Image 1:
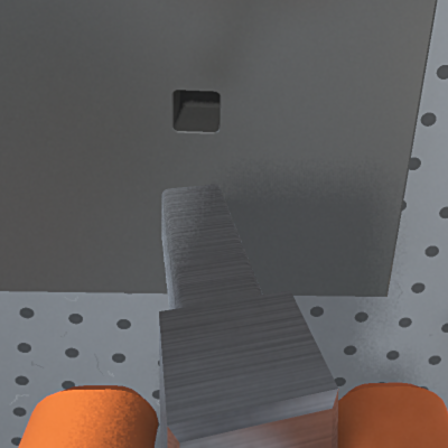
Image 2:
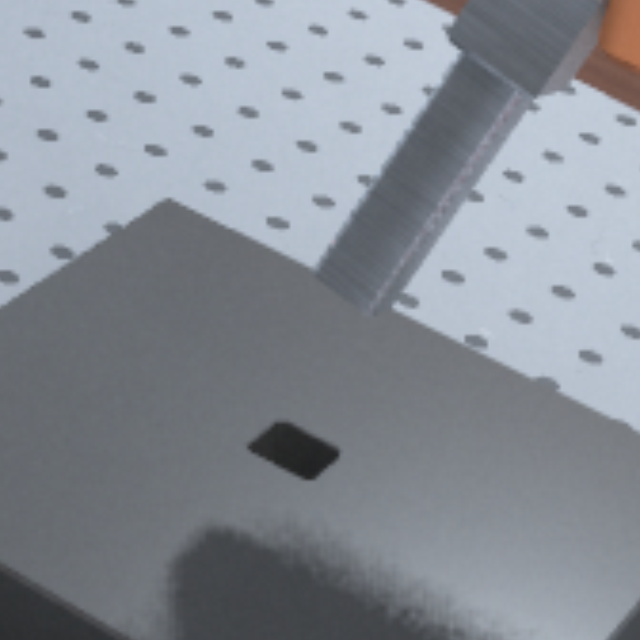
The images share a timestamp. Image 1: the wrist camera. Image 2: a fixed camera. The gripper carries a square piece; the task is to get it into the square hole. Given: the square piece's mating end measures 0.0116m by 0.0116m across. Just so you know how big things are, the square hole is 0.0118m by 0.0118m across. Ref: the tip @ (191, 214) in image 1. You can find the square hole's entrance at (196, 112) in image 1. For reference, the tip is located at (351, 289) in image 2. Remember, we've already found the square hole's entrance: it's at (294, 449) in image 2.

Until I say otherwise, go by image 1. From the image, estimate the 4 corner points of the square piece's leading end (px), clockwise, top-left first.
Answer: (161, 189), (220, 183), (220, 238), (162, 246)
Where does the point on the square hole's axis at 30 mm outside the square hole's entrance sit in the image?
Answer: (178, 186)
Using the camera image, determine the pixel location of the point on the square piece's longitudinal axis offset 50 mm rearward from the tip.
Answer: (237, 405)
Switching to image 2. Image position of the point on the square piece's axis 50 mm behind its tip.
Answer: (532, 23)
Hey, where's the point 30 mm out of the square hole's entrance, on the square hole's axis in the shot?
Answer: (339, 292)
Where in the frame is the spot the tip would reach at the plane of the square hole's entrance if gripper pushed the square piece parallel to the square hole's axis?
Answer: (300, 468)
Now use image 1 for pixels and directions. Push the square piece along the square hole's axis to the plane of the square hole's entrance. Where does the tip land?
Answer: (208, 125)
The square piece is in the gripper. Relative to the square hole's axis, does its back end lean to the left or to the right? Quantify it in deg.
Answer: Right, 10°
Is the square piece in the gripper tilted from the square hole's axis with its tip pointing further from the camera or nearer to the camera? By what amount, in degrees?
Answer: Further, 18°
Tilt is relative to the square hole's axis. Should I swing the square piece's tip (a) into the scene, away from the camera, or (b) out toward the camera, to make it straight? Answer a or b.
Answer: b
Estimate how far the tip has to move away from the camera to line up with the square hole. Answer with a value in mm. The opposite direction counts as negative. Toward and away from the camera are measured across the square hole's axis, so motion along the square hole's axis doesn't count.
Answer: -3.2
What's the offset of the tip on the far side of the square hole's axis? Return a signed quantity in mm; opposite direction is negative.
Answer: 3.2
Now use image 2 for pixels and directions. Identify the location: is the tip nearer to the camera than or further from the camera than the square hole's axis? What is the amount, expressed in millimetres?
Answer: Nearer, 4.6 mm
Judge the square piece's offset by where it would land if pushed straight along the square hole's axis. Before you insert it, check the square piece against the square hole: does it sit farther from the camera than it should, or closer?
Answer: Closer
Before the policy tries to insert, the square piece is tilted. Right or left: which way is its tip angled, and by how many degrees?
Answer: Left, 17 degrees
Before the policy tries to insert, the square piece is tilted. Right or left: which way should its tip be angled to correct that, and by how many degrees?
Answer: Right, 17 degrees
